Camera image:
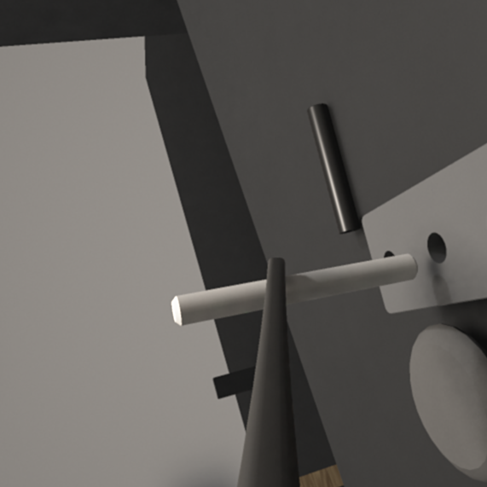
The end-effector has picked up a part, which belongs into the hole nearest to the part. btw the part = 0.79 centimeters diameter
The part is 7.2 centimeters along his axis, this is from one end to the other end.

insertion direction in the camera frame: [0.93, -0.19, 0.30]
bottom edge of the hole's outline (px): (440, 263)
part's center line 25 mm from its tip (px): (337, 280)
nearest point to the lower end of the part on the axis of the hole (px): (416, 252)
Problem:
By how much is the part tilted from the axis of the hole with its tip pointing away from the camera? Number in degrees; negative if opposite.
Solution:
-1
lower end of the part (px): (413, 266)
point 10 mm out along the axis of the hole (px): (407, 254)
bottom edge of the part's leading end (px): (414, 274)
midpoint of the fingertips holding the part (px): (275, 281)
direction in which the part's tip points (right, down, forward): [0.95, -0.15, 0.28]
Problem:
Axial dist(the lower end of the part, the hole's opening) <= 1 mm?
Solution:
no
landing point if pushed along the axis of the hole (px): (433, 261)
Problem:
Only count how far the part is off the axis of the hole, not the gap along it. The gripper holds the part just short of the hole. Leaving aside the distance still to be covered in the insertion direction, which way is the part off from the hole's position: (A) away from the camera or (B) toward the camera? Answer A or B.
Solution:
A
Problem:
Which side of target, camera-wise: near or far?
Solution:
Far.
